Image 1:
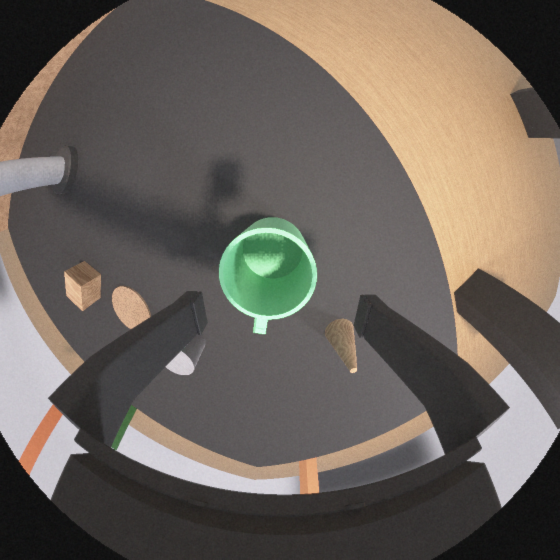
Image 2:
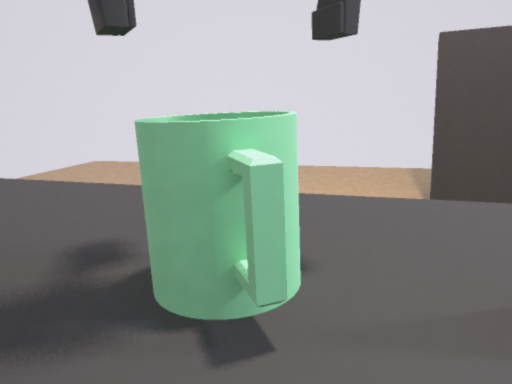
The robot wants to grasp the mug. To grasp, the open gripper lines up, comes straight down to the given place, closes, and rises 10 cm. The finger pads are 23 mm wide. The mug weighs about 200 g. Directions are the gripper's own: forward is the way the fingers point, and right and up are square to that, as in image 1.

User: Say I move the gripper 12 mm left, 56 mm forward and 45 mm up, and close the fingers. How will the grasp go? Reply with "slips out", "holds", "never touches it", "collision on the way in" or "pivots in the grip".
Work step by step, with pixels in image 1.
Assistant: Open fingertips: [209, 224] and [327, 225]
Their height above the table: 66 mm
Way in: clear.
The fingers overlap it by 20 mm from their tips.
They meet a corner or a slope.
That's too steep for friction to hold.
Answer: slips out
